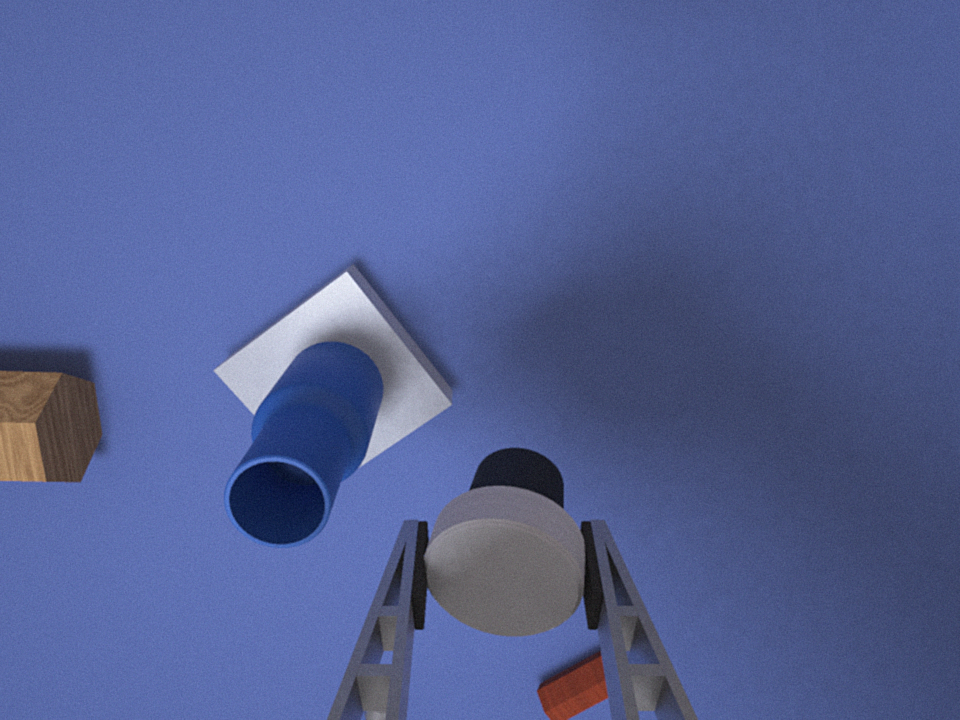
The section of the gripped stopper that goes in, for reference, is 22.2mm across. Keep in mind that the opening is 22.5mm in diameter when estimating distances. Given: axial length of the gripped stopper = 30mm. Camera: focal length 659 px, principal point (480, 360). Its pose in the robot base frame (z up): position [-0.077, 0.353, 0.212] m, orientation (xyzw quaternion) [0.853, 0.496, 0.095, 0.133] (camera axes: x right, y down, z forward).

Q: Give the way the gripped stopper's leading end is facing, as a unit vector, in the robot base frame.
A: [-0.06, 0.26, -0.96]

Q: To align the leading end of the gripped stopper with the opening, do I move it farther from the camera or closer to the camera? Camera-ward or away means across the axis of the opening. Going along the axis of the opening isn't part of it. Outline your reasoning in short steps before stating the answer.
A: Leading end at (518, 483), opening at (277, 503)
Gap along the axis ≈ 4.7 mm
Pushed straight in, it lands at (517, 474)
Its miss has a component of 66.3 px closer to the camera
Scale that way ≈ 3.74 px/mm
Offset = 66.3 / 3.74 = 17.7 mm
=> farther

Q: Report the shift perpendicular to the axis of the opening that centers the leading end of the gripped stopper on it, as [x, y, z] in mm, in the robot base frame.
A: [-21.7, -53.0, 0.0]

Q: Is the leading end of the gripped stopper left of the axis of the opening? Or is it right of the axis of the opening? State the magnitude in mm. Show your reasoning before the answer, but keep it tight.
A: Leading end at (518, 483), opening at (277, 503)
Gap along the axis ≈ 4.7 mm
Pushed straight in, it lands at (517, 474)
Its miss has a component of 231.3 px right
Scale that way ≈ 4.25 px/mm
Offset = 231.3 / 4.25 = 54.4 mm
=> 54.4 mm right

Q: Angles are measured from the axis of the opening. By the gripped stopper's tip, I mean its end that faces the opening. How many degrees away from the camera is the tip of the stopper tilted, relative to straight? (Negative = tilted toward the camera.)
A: -12°

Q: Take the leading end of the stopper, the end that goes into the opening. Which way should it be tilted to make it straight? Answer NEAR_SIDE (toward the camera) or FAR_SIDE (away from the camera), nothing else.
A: FAR_SIDE

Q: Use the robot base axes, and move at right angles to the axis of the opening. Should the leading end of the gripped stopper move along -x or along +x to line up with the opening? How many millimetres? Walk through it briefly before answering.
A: Move right ≈ -54.5 mm, along [0.65, 0.76, 0.00]
Move farther from the camera ≈ 17.7 mm, along [0.76, -0.65, 0.00]
x: -54.5 × 0.65 + 17.7 × 0.76 = -22.0 mm
=> 22.0 mm -x

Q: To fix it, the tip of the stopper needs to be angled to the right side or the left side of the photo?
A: It needs to be angled to the left side.

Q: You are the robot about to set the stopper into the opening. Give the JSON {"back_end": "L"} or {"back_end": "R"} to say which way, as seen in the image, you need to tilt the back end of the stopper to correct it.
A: {"back_end": "R"}

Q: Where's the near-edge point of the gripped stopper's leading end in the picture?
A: (527, 449)

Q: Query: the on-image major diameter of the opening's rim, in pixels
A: 97

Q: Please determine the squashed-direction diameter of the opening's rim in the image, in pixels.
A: 82

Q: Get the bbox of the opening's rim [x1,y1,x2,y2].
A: [229, 461, 325, 544]

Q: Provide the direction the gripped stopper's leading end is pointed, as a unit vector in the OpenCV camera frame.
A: [0.16, -0.48, 0.86]

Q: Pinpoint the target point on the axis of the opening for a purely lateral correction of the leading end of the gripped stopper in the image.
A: (271, 514)

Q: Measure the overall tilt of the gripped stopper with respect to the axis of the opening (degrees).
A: 15
